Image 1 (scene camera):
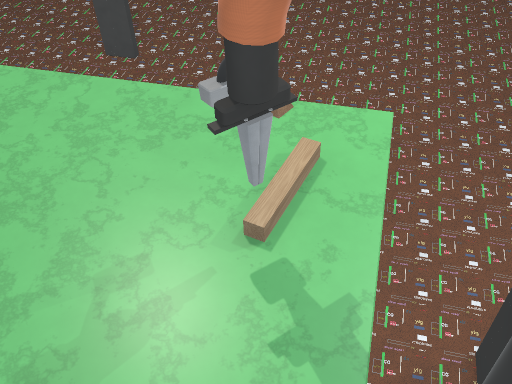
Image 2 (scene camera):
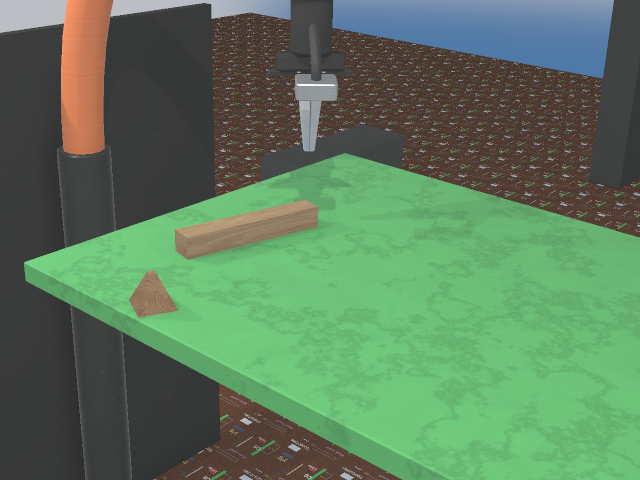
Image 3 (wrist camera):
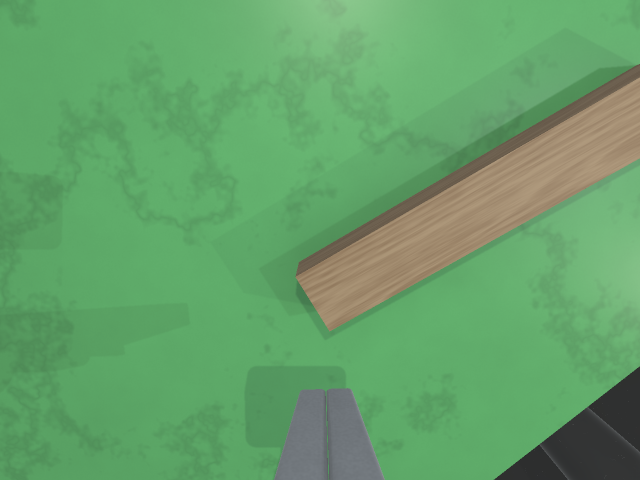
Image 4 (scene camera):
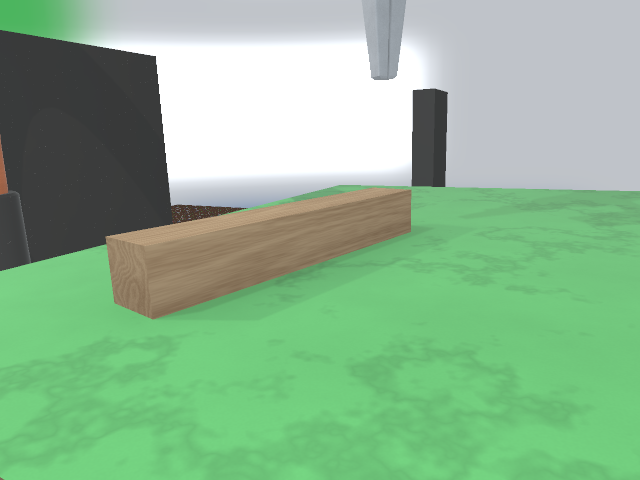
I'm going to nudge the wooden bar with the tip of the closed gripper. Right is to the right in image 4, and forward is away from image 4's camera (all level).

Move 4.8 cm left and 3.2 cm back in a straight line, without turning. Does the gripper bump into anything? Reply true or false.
false
